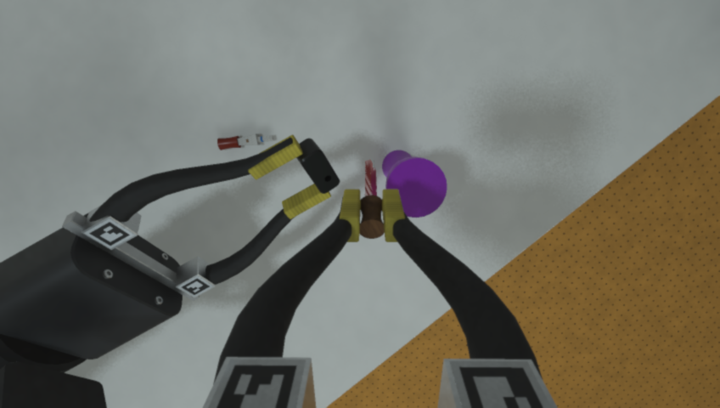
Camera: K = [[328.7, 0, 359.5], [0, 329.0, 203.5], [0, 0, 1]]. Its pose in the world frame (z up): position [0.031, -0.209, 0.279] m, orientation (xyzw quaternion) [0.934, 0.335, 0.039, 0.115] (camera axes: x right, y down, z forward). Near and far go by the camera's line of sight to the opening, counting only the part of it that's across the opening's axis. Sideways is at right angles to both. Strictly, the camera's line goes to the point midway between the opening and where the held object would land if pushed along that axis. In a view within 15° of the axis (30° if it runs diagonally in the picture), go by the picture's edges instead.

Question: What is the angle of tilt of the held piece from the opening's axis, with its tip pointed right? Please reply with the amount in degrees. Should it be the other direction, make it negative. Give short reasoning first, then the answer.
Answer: Tip at (370, 161)
50 mm back along its center line: (371, 225)
If it were straight, that would be at (422, 212)
The difference has a component of 46.7 px left
At about 2.25 px/mm, that's 46.7 / 2.25 = 20.8 mm
Its tail end leans asin(20.8 / 50) = 25° that way, so its tip points right
So: 25
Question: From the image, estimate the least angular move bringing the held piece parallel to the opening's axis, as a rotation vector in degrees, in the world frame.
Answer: [-18, 17, 13]
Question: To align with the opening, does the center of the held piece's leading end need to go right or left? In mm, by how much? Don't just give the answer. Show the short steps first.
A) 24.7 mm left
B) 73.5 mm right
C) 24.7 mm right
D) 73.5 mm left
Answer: Tip at (370, 161), opening at (327, 178)
Gap along the axis ≈ 11.9 mm
Pushed straight in, it lands at (361, 151)
Its miss has a component of 42.5 px right
Scale that way ≈ 1.72 px/mm
Offset = 42.5 / 1.72 = 24.7 mm
So: A
